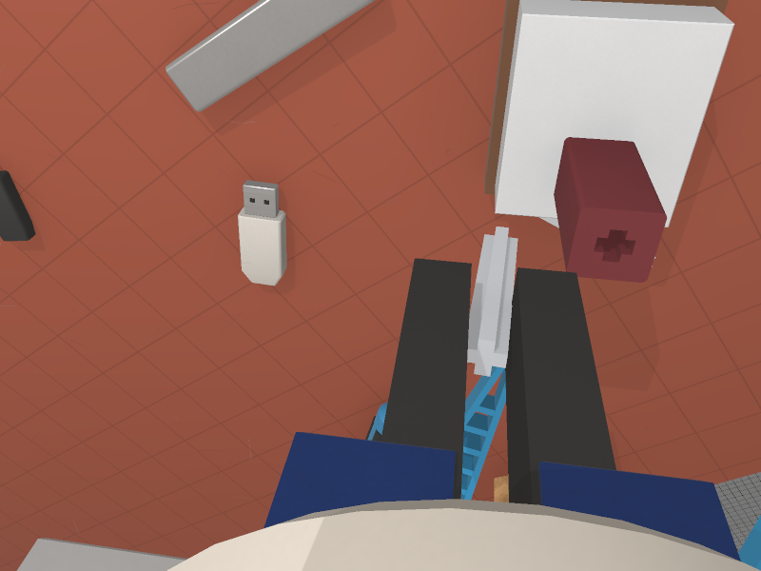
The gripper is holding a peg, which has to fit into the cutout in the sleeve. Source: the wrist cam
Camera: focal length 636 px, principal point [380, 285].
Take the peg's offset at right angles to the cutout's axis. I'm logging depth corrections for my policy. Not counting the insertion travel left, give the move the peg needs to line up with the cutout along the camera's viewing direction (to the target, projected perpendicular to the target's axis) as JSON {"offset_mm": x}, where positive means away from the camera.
{"offset_mm": 9}

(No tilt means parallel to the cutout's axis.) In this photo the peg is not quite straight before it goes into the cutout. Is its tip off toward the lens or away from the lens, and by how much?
Away from the lens, 6°

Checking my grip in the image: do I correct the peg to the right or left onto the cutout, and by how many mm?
Right, 25 mm

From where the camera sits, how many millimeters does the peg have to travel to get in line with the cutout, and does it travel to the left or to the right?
25 mm, to the right

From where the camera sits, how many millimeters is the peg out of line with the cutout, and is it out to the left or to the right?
25 mm, to the left

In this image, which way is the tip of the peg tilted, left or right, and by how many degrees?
Right, 3 degrees

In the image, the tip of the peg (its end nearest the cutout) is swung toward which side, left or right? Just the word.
right

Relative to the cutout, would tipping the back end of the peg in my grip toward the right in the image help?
Yes
